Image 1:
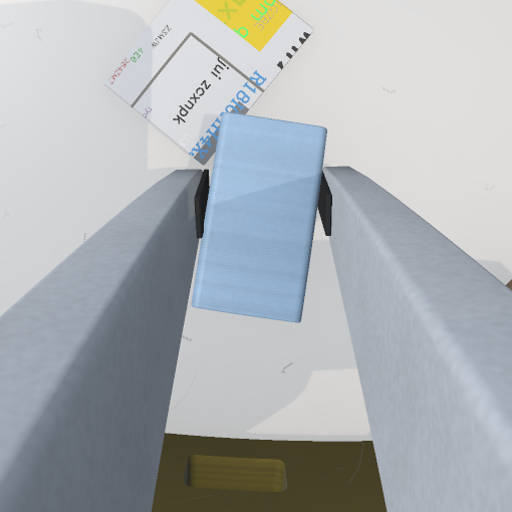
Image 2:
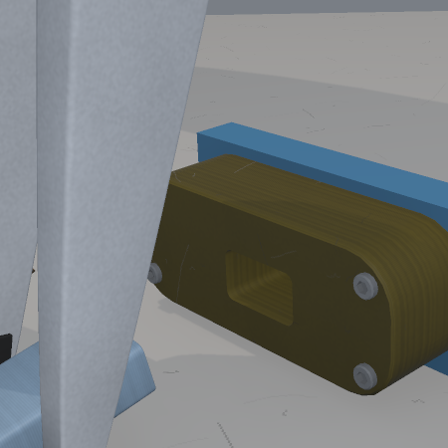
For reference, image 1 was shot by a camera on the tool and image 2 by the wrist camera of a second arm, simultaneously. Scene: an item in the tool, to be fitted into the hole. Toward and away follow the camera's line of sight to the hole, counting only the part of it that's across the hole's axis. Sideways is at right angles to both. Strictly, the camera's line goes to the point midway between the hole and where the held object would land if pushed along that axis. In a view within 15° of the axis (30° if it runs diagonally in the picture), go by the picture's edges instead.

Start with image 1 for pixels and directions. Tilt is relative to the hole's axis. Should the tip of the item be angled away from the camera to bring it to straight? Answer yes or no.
yes

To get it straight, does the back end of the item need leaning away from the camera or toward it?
Toward the camera
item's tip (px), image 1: (245, 313)
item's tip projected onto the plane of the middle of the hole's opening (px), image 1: (236, 472)
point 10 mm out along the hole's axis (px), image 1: (238, 427)
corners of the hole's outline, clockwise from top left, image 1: (188, 454), (284, 459), (287, 492), (182, 486)
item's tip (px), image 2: (122, 348)
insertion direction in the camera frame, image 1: [-0.06, 1.00, 0.06]

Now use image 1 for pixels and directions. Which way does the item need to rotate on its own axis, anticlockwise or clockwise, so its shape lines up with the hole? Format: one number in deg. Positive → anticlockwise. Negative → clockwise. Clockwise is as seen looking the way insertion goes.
+0.6
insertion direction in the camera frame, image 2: [0.75, -0.25, 0.61]
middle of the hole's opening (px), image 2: (258, 287)
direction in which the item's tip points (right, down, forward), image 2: [0.78, -0.44, 0.45]
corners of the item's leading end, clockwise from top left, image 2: (89, 306), (142, 346), (158, 392), (105, 350)
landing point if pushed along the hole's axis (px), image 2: (257, 287)
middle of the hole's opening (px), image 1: (235, 473)

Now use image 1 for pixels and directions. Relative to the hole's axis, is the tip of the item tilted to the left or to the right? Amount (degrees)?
5.1° left

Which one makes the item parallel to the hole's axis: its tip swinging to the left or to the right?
right
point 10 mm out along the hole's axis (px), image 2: (218, 305)
